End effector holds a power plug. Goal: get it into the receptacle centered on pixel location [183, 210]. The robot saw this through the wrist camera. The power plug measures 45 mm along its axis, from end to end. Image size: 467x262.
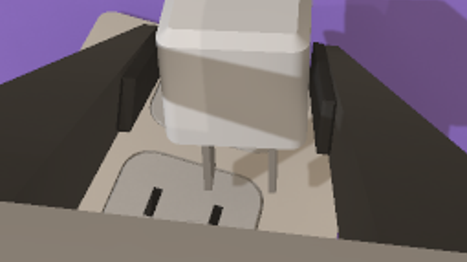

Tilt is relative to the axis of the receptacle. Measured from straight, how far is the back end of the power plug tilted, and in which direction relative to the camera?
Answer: 3°, away from the camera
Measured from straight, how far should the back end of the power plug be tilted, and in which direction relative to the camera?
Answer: 3°, toward the camera
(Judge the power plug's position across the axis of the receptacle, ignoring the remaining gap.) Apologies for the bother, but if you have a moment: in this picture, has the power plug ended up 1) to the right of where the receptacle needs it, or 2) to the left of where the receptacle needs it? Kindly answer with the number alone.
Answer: 1
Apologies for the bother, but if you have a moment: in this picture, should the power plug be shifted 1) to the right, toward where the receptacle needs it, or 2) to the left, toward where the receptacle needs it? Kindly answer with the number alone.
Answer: 2
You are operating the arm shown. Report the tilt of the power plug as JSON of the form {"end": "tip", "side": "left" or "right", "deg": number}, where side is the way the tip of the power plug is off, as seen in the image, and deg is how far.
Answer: {"end": "tip", "side": "right", "deg": 10}
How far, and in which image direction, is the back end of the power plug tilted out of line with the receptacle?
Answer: 10° to the left
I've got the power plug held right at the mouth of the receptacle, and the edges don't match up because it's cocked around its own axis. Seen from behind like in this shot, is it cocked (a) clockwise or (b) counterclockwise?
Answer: b
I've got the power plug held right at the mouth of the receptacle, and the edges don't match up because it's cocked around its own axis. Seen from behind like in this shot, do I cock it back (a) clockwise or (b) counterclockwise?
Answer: a
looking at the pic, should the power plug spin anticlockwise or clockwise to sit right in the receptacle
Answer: clockwise
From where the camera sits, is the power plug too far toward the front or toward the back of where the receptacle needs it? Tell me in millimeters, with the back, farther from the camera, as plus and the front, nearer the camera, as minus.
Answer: +6.7 mm
